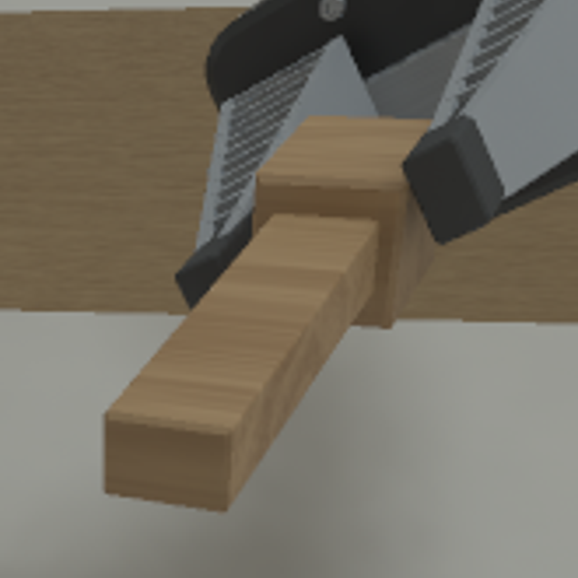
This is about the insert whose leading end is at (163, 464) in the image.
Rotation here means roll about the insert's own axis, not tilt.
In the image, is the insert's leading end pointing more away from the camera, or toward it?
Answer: toward
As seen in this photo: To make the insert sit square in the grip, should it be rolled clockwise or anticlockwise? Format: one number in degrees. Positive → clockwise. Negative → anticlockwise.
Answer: -30
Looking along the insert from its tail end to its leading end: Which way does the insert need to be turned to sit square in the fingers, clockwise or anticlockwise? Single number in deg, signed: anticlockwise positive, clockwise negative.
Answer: -30
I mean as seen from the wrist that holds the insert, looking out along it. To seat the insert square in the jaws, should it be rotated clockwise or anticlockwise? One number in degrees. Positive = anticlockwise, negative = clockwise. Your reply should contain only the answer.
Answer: -30
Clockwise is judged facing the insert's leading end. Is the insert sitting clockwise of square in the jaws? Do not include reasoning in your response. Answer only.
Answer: yes
